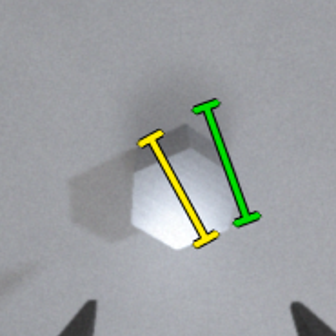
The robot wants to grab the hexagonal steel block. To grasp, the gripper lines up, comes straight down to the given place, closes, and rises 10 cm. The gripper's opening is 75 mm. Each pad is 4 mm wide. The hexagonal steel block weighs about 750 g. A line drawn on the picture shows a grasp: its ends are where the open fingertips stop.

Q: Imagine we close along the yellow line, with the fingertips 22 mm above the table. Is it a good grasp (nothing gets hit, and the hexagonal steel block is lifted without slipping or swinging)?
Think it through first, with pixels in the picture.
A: Open fingertips: (150, 138) and (205, 239)
Way in: clear.
The fingers overlap it by 14 mm from their tips.
Width at the pads: 55 mm
Once gripped, the pads press on it head-on.
Weight: about 750 g
Center of mass: (181, 187), 1 mm horizontally from the middle of where it's gripped
The pads can hold that.
Answer: Yes
